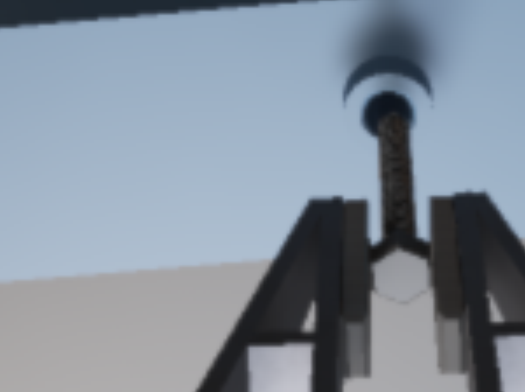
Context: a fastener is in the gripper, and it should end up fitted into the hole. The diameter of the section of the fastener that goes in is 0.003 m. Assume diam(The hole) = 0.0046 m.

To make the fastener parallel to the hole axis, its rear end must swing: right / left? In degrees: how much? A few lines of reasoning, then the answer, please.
Tip at x=393, y=127
20 mm back along its center line: x=400, y=255
If it were straight, that would be at x=398, y=255
The difference has a component of 1.7 px right
At about 12.99 px/mm, that's 1.7 / 12.99 = 0.1 mm
Its rear end leans asin(0.1 / 20) = 0° that way
So: 0 deg
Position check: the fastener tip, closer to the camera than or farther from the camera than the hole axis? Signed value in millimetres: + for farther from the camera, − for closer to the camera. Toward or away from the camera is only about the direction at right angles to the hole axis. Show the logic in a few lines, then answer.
Tip at x=393, y=127, hole at x=388, y=115
Gap along the axis ≈ 2.2 mm
Pushed straight in, it lands at x=393, y=115
Its miss has a component of 0.8 px farther from the camera
Scale that way ≈ 9.87 px/mm
Offset = 0.8 / 9.87 = 0.1 mm
So: 0.1
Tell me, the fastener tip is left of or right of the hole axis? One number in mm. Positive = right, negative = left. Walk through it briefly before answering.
Tip at x=393, y=127, hole at x=388, y=115
Gap along the axis ≈ 2.2 mm
Pushed straight in, it lands at x=393, y=115
Its miss has a component of 4.8 px right
Scale that way ≈ 10.97 px/mm
Offset = 4.8 / 10.97 = 0.4 mm
So: 0.4
